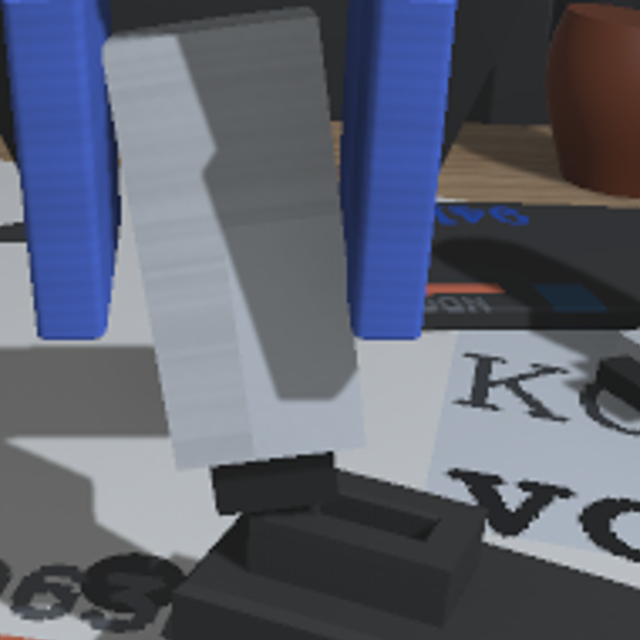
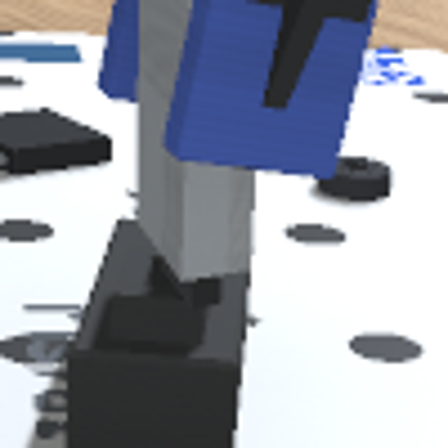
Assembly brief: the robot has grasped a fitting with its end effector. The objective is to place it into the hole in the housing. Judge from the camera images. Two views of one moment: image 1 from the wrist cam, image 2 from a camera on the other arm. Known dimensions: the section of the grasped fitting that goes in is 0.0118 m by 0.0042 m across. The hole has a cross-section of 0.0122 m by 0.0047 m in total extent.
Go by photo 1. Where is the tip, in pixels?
[277, 499]

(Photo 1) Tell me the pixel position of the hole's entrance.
[371, 511]

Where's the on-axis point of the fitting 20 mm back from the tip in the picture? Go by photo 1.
[250, 306]

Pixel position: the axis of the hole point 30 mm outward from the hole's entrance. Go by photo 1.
[399, 223]

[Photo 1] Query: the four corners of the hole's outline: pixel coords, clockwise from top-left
[322, 486], [437, 516], [422, 539], [304, 507]

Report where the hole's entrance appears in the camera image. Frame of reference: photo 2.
[164, 272]

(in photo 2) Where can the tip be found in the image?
[190, 286]

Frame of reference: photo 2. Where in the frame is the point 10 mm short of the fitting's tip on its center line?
[192, 223]

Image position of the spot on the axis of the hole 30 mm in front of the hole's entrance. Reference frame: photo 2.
[174, 64]

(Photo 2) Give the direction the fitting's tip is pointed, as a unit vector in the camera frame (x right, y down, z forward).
[-0.09, 0.82, 0.57]

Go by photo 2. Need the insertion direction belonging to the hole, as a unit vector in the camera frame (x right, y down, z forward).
[-0.09, 0.91, 0.41]

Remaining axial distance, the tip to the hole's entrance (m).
0.0012 m

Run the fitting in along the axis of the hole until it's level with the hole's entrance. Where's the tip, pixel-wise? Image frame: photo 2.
[190, 294]

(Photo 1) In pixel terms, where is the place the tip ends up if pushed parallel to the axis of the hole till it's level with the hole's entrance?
[276, 510]

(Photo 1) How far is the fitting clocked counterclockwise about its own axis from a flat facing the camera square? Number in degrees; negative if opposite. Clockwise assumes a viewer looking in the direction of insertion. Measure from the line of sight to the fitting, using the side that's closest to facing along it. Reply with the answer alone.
-1

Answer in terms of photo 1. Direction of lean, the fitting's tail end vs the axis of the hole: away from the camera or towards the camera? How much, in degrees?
4° away

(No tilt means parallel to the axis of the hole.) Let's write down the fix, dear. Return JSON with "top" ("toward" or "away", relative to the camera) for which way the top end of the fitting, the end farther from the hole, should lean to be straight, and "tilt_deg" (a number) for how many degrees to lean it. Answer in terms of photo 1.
{"top": "toward", "tilt_deg": 4}

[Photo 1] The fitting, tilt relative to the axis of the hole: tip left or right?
Right

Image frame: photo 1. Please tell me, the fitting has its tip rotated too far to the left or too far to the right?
Too far to the right.

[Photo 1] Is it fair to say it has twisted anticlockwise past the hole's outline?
Yes

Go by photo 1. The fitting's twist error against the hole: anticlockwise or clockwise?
The twist error is anticlockwise.

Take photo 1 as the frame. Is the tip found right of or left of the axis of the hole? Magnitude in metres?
0.0092 m left

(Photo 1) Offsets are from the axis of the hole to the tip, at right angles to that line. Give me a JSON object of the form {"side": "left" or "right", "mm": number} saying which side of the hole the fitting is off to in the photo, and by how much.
{"side": "left", "mm": 9.2}
